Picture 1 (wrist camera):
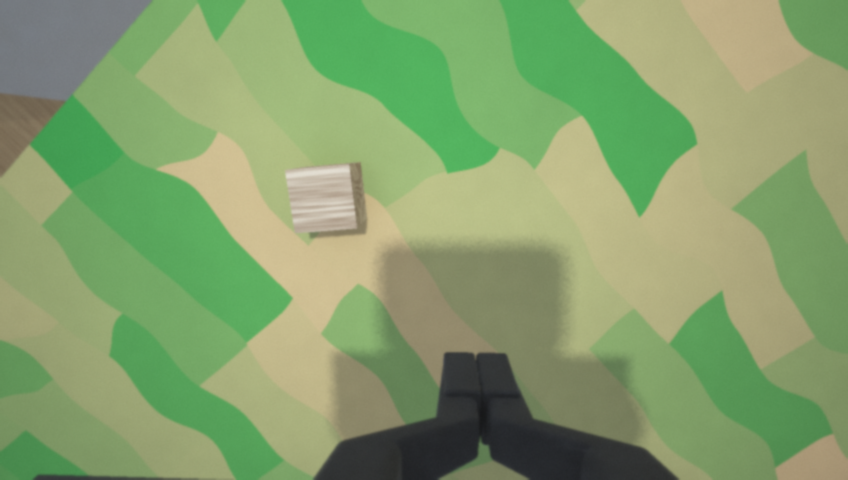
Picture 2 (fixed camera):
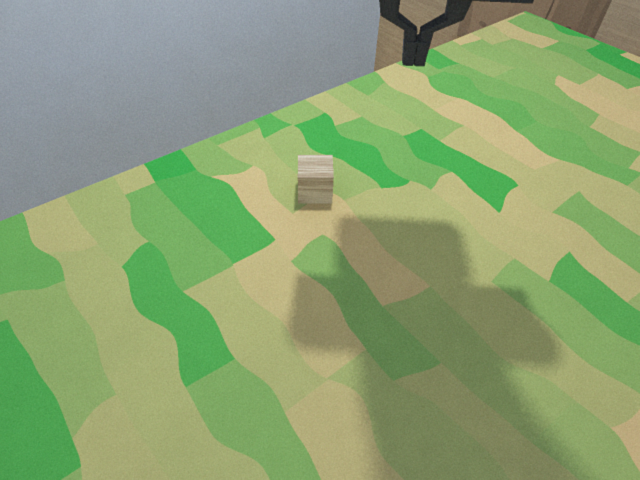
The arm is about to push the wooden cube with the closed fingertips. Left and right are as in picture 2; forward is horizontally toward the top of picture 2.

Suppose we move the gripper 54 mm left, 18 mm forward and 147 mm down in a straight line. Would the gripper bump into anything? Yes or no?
Yes
